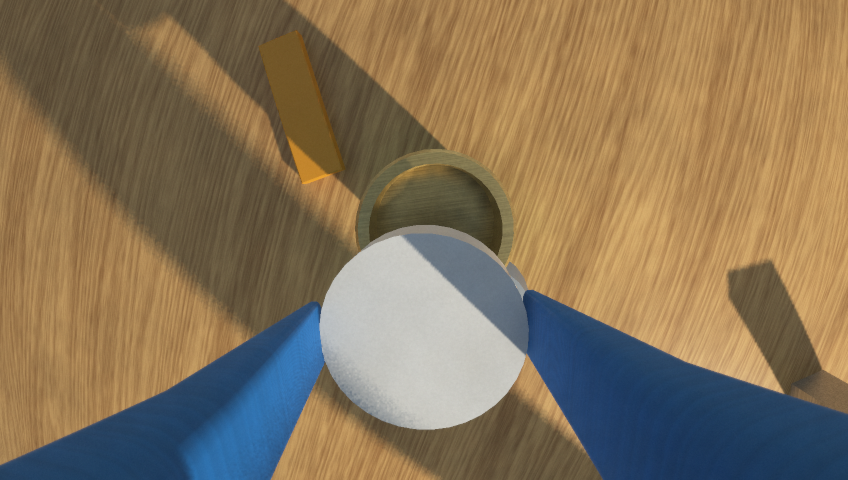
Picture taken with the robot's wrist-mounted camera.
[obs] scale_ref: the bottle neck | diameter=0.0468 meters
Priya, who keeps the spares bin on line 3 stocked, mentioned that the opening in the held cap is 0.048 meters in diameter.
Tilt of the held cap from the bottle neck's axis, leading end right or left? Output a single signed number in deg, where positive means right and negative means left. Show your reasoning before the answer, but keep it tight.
Leading end at (426, 317)
10 mm back along its center line: (424, 329)
If it were straight, that would be at (425, 328)
The difference has a component of 1.5 px left
At about 3.96 px/mm, that's 1.5 / 3.96 = 0.4 mm
Its rear end leans asin(0.4 / 10) = 2° that way, so its leading end points right
Final answer: 2

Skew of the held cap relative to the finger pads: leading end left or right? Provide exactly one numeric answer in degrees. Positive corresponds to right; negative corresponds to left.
4

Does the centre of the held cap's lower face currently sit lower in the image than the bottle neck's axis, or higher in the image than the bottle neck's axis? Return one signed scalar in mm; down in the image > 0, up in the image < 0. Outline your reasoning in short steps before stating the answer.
Leading end at (426, 317), bottle neck at (435, 231)
Gap along the axis ≈ 10.1 mm
Pushed straight on, it lands at (426, 307)
Its miss has a component of 76.3 px down in the image
Scale that way ≈ 3.4 px/mm
Offset = 76.3 / 3.4 = 22.4 mm
Final answer: 22.4

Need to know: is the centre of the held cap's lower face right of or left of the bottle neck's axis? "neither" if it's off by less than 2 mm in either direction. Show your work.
Leading end at (426, 317), bottle neck at (435, 231)
Gap along the axis ≈ 10.1 mm
Pushed straight on, it lands at (426, 307)
Its miss has a component of 8.7 px left
Scale that way ≈ 3.47 px/mm
Offset = 8.7 / 3.47 = 2.5 mm
Final answer: left

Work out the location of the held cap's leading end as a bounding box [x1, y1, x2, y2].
[335, 224, 518, 399]

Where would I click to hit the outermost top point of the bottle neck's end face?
(436, 152)

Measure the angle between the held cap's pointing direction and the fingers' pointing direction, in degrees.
4°

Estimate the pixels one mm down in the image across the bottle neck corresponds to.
3.5

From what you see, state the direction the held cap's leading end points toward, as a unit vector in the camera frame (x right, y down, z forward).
[0.06, -0.15, 0.99]

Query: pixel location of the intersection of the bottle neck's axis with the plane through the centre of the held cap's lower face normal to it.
(436, 235)

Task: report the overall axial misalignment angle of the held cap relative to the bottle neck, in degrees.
2°
